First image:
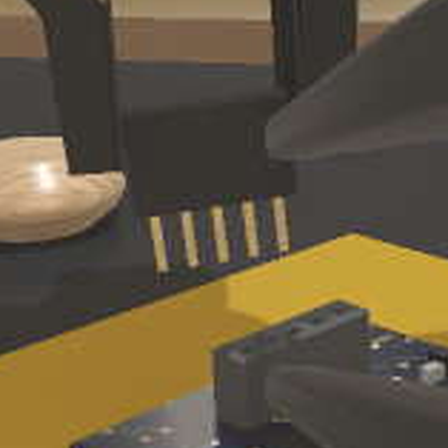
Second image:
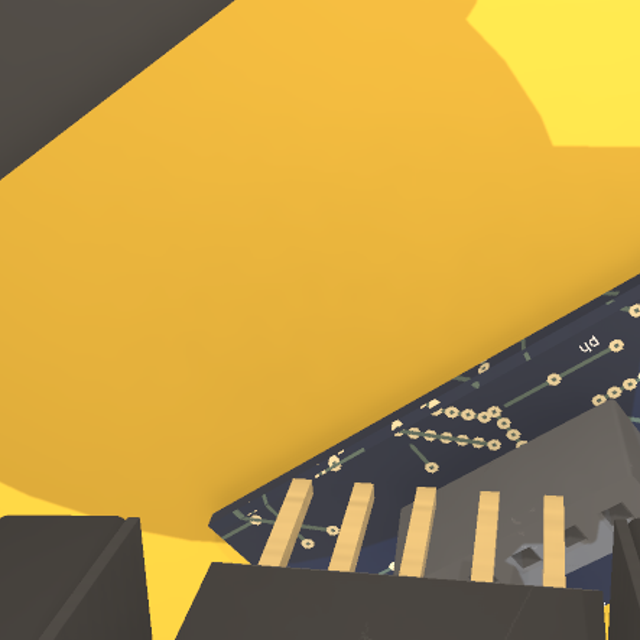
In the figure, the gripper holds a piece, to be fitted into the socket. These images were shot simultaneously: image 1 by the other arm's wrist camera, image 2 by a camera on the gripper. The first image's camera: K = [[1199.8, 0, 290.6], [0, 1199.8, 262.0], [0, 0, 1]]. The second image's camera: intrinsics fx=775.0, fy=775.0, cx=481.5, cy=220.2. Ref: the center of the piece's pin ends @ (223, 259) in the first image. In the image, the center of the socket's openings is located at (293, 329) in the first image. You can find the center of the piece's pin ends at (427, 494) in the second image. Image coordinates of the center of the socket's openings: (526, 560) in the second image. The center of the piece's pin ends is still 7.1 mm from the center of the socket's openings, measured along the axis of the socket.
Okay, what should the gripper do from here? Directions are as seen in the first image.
Tilt the piece's back end 5° right, pivoting on its leading end. Roll it 35° counterclockwise, as seen from its back end. Shift the piece 10.8 mm right and 14.3 mm closer to the camera. Then push it straight in.
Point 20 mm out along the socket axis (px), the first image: (289, 207)
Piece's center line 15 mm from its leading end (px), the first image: (211, 173)
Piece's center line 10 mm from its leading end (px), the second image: (406, 602)
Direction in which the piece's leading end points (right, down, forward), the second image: [0.08, -0.43, 0.90]
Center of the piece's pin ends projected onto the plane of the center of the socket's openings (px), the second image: (431, 435)
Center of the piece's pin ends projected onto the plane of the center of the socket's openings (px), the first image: (225, 299)
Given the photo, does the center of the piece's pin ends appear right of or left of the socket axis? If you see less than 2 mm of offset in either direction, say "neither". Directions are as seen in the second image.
Left
